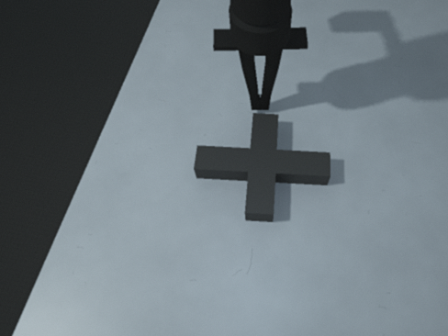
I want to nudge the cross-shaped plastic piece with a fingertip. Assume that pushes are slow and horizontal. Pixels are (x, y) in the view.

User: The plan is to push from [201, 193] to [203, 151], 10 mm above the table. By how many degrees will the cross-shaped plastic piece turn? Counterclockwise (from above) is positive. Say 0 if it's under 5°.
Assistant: -23
